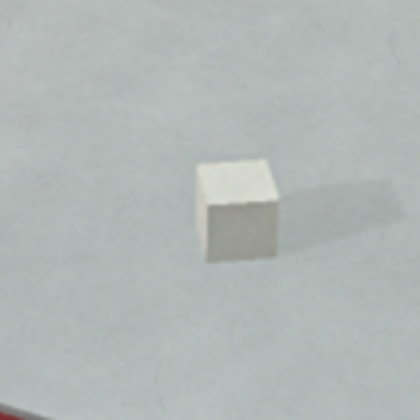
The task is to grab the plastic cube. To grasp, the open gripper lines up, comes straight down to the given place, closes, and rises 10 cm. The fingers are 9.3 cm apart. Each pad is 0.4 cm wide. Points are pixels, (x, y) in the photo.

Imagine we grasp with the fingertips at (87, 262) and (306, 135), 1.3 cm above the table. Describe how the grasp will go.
A finger catches its edge, and pushes it aside.
